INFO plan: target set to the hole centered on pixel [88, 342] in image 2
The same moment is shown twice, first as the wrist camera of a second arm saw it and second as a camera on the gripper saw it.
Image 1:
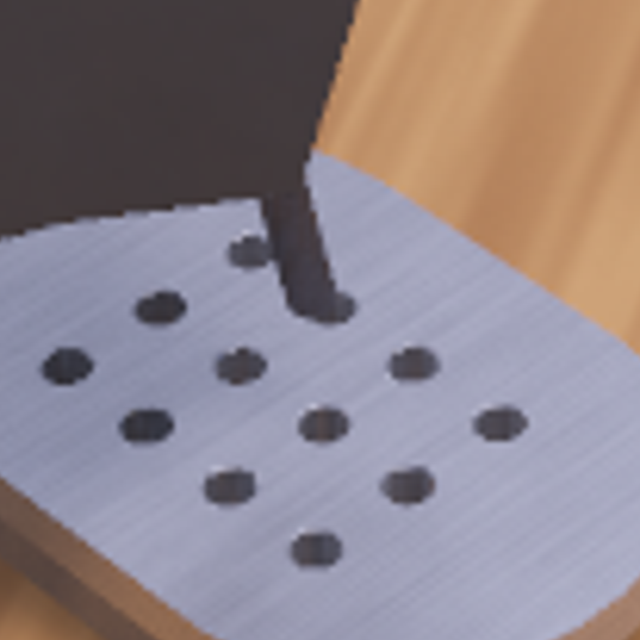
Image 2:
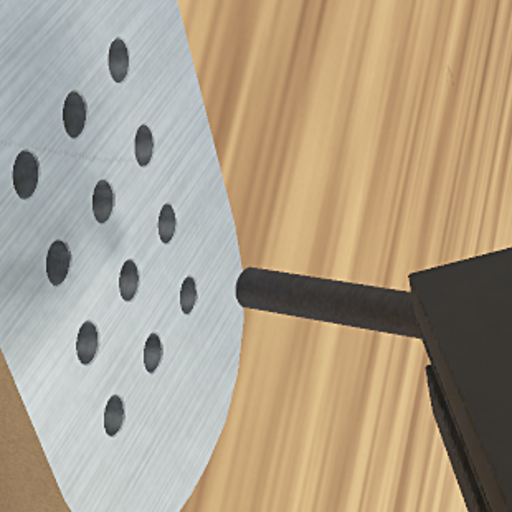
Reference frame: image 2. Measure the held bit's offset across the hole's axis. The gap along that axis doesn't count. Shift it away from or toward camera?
Toward
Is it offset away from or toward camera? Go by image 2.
Away
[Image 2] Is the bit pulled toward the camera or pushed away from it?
pushed
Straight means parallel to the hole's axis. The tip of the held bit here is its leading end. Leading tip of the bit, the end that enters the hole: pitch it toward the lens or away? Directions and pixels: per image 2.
Toward the lens
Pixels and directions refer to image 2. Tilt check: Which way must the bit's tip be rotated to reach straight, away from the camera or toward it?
The tip must be rotated 7.0° toward the camera.
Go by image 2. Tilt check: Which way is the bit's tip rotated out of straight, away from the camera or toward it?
The tip is rotated 7.0° away from the camera.
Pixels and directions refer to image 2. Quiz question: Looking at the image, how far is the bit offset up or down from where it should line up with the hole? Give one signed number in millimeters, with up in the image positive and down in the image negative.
+5.9 mm
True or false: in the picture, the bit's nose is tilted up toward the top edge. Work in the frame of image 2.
True
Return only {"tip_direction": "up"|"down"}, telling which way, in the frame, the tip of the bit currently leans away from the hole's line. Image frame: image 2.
{"tip_direction": "up"}
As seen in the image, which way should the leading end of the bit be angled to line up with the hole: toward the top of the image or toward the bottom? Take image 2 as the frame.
bottom
